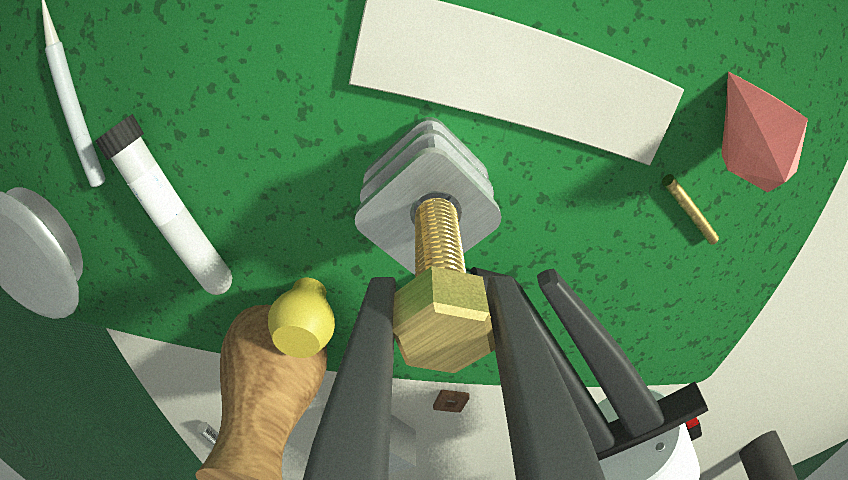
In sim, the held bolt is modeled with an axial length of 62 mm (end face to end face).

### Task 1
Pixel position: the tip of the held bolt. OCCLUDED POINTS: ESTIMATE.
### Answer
(436, 215)
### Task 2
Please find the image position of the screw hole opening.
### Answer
(435, 213)
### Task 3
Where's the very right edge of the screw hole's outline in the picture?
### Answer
(458, 211)
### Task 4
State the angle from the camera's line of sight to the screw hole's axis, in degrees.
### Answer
32°
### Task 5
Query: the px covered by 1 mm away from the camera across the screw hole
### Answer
2.3
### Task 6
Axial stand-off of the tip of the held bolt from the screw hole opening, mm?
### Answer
1.3 mm
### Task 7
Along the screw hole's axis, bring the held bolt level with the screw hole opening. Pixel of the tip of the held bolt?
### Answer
(436, 213)
